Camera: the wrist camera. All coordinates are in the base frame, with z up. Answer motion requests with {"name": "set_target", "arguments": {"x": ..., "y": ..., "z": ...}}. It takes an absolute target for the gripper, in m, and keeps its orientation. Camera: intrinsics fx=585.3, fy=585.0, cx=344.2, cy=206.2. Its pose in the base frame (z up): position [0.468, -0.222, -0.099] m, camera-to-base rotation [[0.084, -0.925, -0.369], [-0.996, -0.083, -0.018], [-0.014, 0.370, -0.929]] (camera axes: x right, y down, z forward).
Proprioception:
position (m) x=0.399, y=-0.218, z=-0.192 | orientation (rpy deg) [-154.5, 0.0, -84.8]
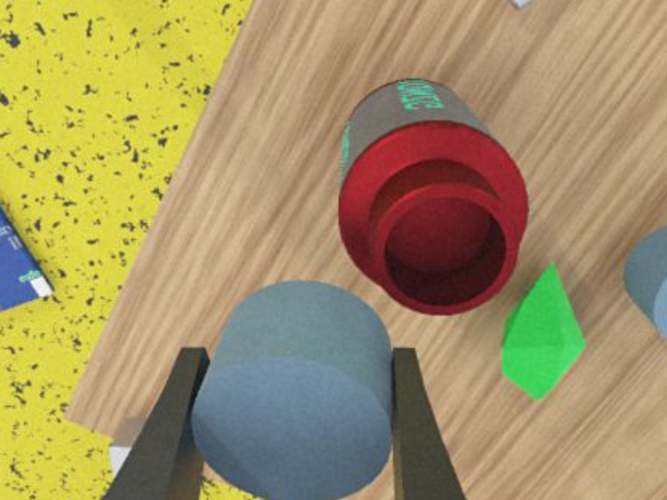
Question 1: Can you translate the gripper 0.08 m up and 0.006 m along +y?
{"name": "set_target", "arguments": {"x": 0.399, "y": -0.212, "z": -0.112}}

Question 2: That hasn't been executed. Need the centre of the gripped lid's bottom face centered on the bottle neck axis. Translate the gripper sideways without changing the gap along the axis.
{"name": "set_target", "arguments": {"x": 0.422, "y": -0.243, "z": -0.192}}
